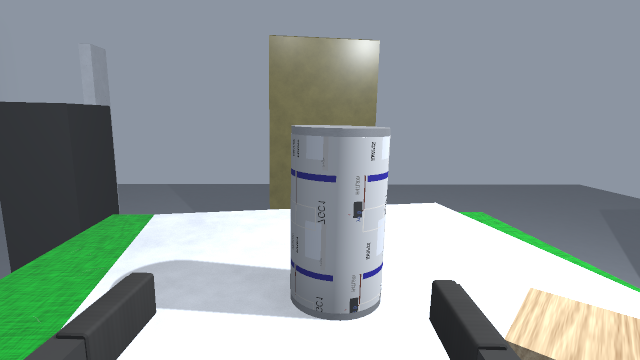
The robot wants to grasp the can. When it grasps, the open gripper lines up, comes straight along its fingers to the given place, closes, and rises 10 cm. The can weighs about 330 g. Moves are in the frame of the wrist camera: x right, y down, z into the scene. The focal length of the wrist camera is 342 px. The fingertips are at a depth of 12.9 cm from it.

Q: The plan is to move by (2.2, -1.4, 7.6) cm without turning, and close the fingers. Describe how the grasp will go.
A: The fingers miss it, and close on air.
